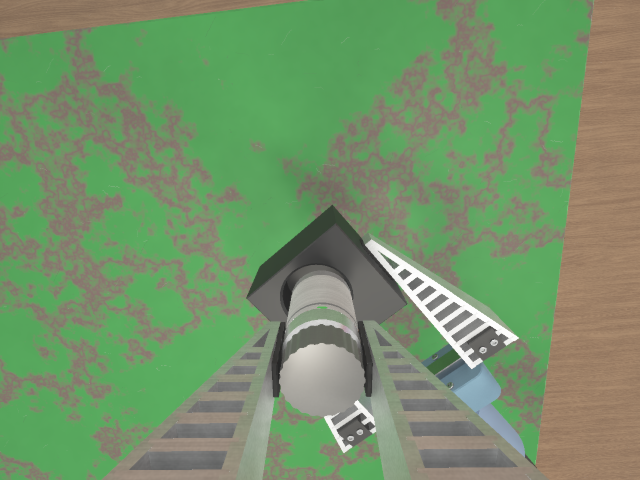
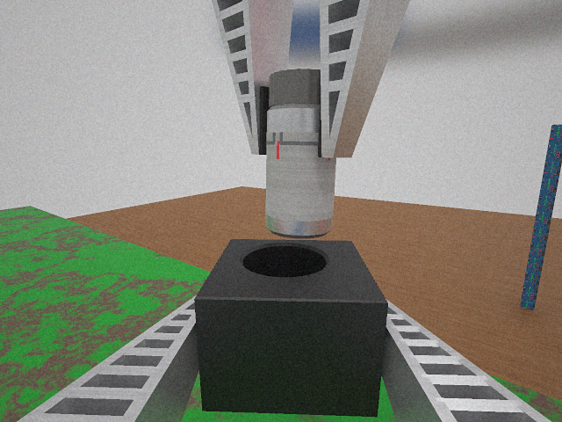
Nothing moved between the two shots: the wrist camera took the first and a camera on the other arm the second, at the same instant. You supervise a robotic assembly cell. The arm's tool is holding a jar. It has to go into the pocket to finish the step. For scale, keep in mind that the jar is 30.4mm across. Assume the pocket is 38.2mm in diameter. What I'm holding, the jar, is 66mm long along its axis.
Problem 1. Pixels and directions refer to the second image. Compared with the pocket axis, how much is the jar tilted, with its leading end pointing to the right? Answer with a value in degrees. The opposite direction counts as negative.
-1

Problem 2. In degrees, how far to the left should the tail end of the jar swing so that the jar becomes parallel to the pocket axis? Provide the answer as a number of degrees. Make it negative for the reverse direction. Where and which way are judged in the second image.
1

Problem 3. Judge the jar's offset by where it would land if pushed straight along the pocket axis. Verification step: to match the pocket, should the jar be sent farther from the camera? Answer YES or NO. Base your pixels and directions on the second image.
NO

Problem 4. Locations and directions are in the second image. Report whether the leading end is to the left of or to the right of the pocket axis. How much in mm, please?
right, 6.3 mm

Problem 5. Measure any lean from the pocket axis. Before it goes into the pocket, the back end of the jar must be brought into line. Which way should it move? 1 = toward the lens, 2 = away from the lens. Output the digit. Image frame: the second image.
1

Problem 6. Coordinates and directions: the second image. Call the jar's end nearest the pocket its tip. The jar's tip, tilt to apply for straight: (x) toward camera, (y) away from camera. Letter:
y
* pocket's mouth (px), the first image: (316, 297)
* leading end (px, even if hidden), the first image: (321, 296)
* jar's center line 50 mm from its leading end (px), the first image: (321, 353)
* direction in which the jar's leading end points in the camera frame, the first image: [0.00, -0.27, 0.96]
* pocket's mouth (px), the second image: (284, 257)
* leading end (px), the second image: (298, 230)
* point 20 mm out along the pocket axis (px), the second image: (284, 215)
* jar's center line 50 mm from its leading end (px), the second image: (302, 117)
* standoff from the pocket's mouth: 12.0 mm
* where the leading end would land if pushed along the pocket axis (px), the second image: (298, 254)
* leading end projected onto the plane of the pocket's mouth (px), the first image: (321, 286)

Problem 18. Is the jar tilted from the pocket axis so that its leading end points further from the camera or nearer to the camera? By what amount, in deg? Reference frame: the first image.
further, 2°
